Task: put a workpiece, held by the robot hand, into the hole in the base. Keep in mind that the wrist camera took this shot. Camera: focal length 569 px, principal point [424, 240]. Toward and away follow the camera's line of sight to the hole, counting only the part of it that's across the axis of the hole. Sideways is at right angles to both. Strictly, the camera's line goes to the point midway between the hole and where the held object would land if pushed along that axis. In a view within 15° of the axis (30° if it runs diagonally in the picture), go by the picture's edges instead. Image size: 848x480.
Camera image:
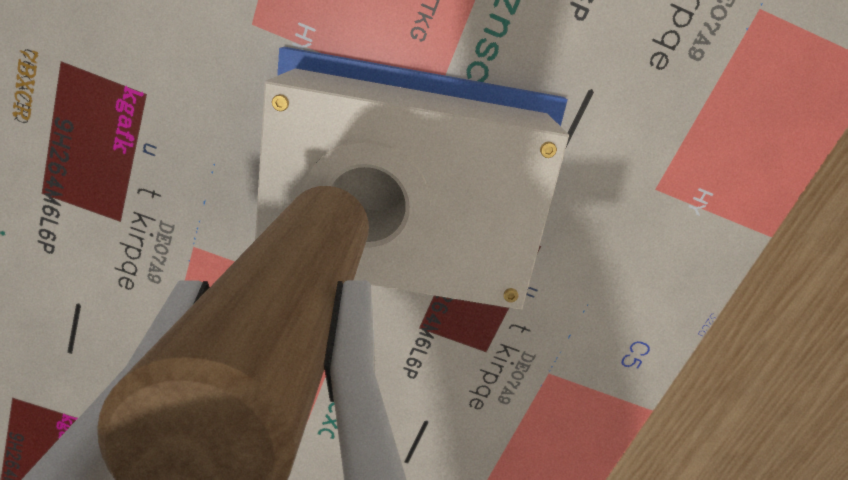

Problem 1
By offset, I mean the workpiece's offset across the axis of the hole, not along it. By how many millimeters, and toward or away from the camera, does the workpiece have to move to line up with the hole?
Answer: 6.1 mm toward the camera.
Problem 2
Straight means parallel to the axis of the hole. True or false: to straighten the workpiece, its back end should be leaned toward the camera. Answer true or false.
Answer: false
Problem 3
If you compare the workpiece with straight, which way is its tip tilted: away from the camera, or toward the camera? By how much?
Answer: Away from the camera, 5 degrees
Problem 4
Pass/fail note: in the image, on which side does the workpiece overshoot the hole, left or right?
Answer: Left
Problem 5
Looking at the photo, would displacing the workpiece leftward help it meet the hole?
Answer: No
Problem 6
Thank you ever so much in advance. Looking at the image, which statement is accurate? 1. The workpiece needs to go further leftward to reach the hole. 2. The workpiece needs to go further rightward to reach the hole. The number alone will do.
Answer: 2
